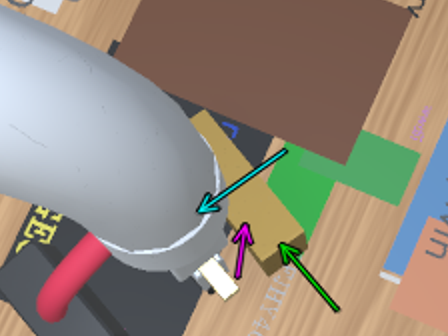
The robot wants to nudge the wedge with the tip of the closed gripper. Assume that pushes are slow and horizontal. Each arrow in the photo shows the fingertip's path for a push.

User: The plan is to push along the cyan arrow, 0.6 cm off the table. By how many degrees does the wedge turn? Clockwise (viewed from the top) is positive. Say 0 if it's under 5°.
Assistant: -52
